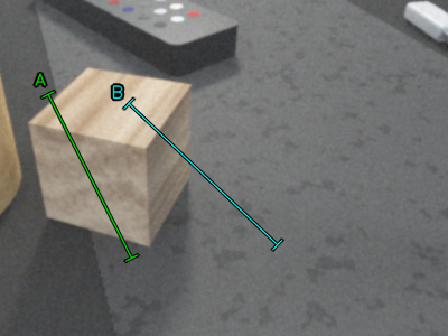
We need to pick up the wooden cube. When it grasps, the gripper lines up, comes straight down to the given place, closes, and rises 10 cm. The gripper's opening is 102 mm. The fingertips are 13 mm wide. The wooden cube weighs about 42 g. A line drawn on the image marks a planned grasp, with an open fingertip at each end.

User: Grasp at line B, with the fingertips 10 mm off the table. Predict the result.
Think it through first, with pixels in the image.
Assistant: Open fingertips: (128, 103) and (277, 244)
Way in: clear.
The fingers overlap it by 31 mm from their tips.
They only catch its edge, so the first finger pushes it aside.
Answer: A finger catches its edge, and pushes it aside.
